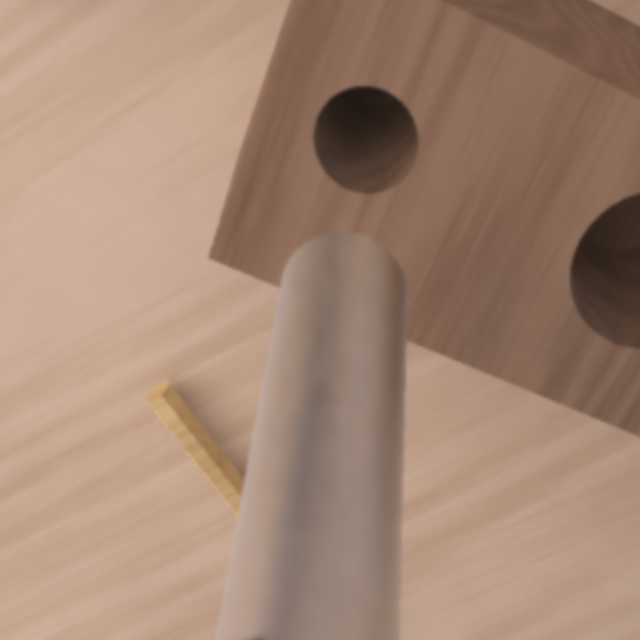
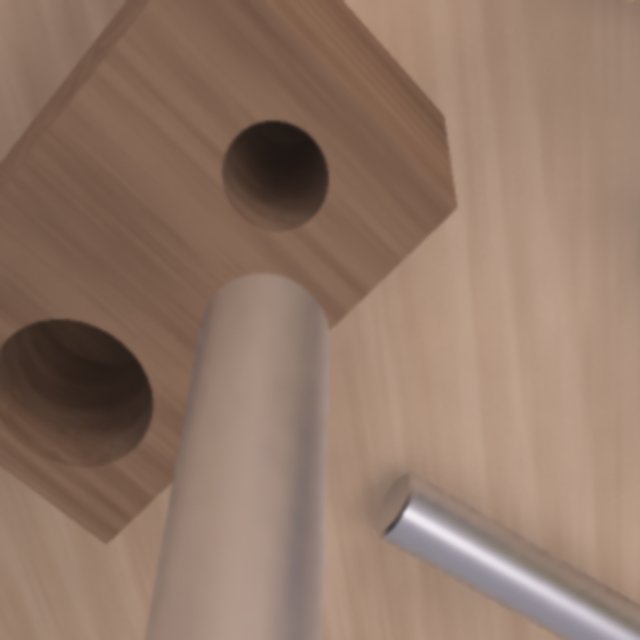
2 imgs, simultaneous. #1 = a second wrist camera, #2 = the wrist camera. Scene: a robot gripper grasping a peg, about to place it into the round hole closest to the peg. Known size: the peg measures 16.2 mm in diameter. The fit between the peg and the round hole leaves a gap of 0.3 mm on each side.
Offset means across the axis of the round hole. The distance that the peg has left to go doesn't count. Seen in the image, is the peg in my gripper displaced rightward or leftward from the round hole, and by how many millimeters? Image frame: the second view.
Rightward, 1.2 mm

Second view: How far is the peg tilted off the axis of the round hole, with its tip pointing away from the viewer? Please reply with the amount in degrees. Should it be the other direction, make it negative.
-1

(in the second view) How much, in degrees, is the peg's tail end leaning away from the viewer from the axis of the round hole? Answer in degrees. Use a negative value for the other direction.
1
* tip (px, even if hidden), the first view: (344,290)
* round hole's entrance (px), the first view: (366,141)
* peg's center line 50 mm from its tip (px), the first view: (321,519)
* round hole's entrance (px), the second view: (275,177)
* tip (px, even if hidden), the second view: (265,333)
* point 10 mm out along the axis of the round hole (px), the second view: (272,201)
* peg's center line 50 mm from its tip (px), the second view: (241,569)
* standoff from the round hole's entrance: 53.2 mm
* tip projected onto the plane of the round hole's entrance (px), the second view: (283,178)
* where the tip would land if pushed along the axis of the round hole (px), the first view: (363,133)
